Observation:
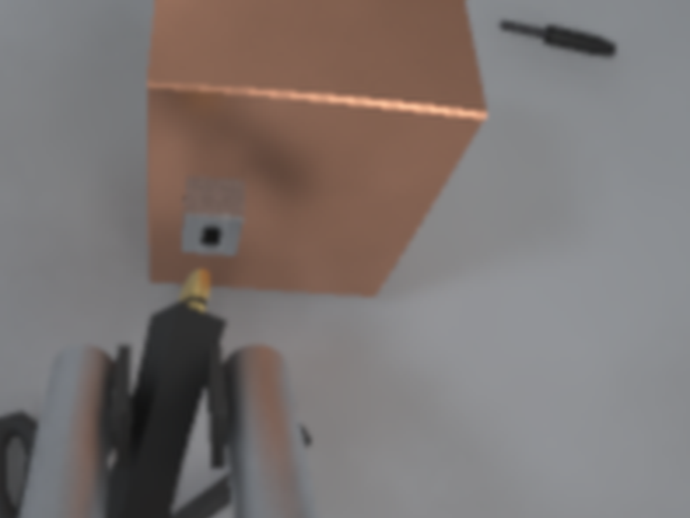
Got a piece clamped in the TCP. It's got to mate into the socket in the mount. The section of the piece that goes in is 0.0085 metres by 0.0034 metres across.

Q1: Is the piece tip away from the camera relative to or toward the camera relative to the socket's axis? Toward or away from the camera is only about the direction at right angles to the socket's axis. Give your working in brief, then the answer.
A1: Leading end at x=200, y=273, socket at x=211, y=236
Gap along the axis ≈ 11.2 mm
Pushed straight in, it lands at x=203, y=221
Its miss has a component of 14.5 px toward the camera
Scale that way ≈ 2.35 px/mm
Offset = 14.5 / 2.35 = 6.2 mm
=> toward
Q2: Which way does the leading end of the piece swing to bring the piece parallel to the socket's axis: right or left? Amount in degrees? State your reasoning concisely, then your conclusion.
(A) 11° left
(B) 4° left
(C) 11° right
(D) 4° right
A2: Leading end at x=200, y=273
30 mm back along its center line: x=158, y=423
If it were straight, that would be at x=191, y=427
The difference has a component of 33.5 px left
At about 5.64 px/mm, that's 33.5 / 5.64 = 5.9 mm
Its rear end leans asin(5.9 / 30) = 11° that way, so its leading end points right
=> A
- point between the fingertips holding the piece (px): x=169, y=371
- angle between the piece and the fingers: 42°
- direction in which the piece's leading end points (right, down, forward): [0.26, -0.90, 0.36]
